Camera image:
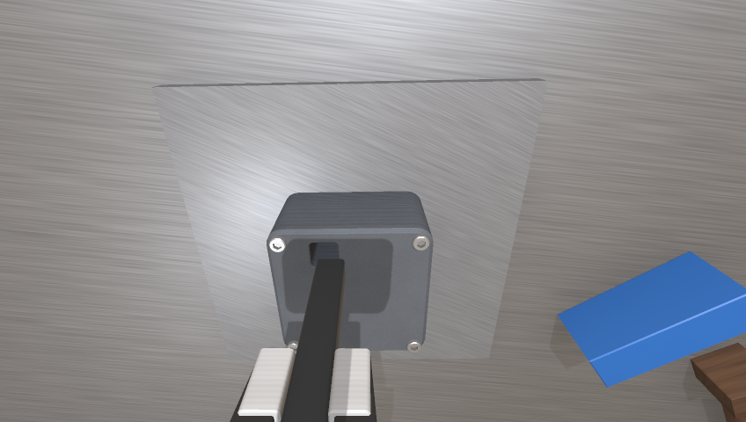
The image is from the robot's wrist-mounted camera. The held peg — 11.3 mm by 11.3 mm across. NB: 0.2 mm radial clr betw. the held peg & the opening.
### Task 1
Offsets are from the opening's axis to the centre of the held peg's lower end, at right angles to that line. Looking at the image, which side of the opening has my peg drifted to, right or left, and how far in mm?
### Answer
Right, 3.8 mm
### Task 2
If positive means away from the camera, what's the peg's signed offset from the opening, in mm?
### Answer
+4.6 mm
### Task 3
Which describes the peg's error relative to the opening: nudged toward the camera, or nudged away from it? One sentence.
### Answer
It's nudged away from the camera.
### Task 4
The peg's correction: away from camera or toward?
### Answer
Toward the camera.
